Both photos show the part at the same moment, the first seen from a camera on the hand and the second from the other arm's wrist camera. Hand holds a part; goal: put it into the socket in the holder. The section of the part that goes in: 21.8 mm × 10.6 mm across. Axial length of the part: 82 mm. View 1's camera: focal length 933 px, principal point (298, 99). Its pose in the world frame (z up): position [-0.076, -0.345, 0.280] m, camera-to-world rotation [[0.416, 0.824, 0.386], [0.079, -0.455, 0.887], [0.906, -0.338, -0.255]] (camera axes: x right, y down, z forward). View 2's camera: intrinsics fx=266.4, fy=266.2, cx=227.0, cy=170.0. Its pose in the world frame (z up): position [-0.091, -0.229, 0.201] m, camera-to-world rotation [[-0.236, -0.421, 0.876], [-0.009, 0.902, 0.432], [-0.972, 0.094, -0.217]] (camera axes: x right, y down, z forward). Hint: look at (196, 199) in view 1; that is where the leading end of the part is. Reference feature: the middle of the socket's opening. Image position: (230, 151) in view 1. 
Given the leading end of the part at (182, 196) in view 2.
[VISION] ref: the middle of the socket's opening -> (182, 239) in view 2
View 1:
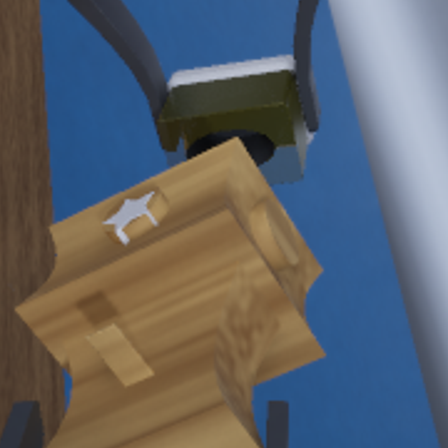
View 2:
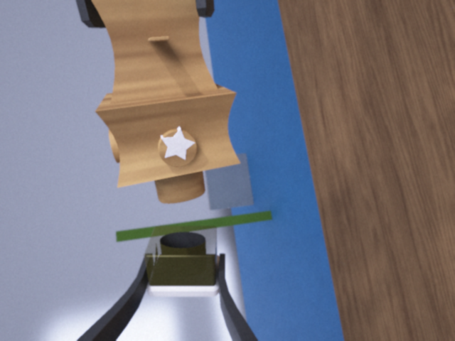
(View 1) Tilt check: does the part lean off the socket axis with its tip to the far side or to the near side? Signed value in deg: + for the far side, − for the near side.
2
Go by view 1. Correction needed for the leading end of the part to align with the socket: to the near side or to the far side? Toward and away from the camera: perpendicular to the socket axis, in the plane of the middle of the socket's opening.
far side
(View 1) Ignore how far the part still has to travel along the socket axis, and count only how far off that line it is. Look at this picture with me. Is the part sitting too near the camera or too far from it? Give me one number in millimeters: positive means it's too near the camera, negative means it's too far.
+3 mm
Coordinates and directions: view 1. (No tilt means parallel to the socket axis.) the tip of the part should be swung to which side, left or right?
right
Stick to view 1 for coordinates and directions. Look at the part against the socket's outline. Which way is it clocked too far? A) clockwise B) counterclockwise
B
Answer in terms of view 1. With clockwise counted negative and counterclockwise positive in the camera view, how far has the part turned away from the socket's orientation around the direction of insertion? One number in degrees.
+17°
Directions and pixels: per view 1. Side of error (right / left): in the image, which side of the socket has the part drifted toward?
Left
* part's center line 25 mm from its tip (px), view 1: (185, 263)
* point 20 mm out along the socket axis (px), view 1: (219, 192)
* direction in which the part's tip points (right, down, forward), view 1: [0.00, -0.44, 0.90]
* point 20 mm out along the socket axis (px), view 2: (179, 207)
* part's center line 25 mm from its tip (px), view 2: (173, 145)
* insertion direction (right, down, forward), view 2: [0.00, 0.90, 0.43]
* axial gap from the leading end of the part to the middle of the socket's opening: 29 mm
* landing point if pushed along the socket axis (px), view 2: (186, 245)
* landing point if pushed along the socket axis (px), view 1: (215, 137)
